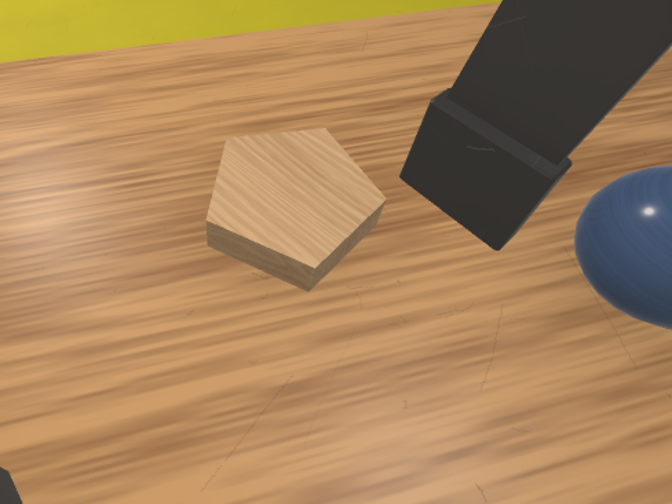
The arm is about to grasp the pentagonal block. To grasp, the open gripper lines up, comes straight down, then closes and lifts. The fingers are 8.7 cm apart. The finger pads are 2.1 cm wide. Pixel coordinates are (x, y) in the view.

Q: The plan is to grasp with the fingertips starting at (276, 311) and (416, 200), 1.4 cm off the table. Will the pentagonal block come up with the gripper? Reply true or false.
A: true
